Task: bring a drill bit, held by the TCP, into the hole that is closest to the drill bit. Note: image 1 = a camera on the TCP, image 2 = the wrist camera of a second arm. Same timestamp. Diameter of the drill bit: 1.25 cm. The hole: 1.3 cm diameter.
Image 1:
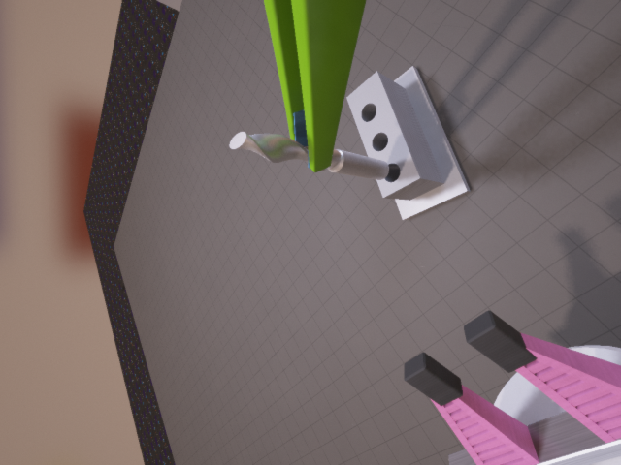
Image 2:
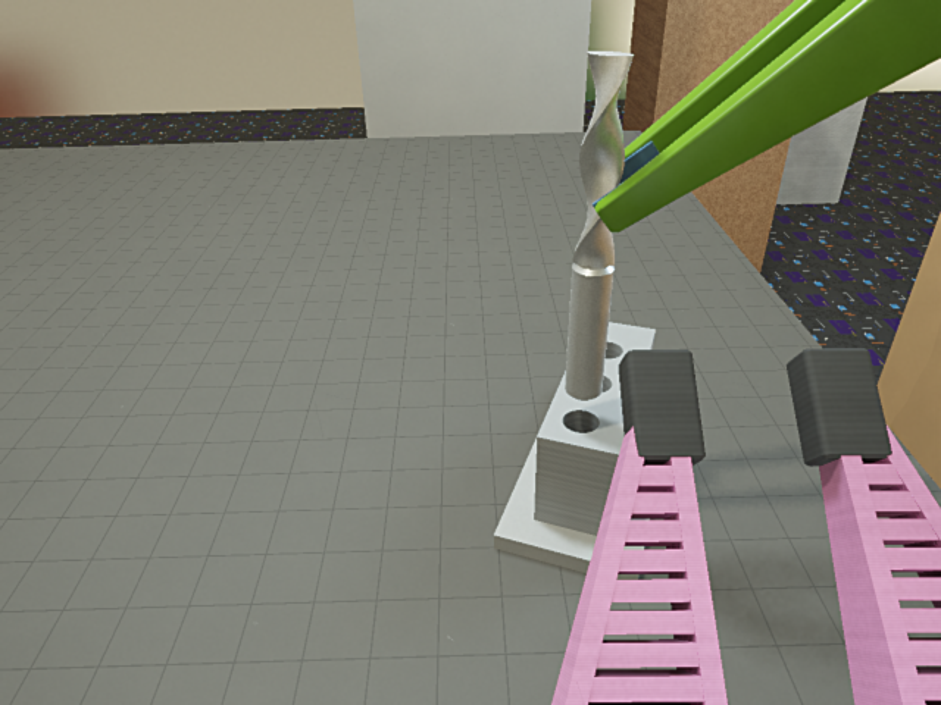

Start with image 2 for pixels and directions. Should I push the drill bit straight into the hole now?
Yes. It's lined up and straight, so push it straight in.
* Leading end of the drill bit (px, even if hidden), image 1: [381, 170]
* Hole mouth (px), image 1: [391, 172]
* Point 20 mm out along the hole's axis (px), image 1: [375, 169]
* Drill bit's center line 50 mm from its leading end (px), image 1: [331, 160]
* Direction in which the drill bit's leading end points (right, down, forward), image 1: [0.70, -0.03, 0.72]
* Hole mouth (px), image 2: [580, 421]
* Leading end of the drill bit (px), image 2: [583, 392]
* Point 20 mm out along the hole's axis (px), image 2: [584, 374]
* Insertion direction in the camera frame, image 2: [0.02, 0.84, 0.54]
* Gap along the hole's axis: 12.7 mm
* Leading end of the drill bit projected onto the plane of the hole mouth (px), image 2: [580, 421]
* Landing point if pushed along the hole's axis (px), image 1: [391, 172]

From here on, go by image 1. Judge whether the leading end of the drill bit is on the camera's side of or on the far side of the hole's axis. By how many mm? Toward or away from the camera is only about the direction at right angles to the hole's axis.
Far side, 0.1 mm
